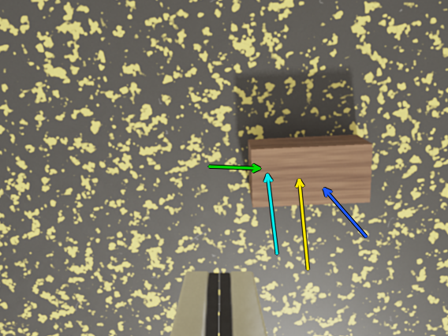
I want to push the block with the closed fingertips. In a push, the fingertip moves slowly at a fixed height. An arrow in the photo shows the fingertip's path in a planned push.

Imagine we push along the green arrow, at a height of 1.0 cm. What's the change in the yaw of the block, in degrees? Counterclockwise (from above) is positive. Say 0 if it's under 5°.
0
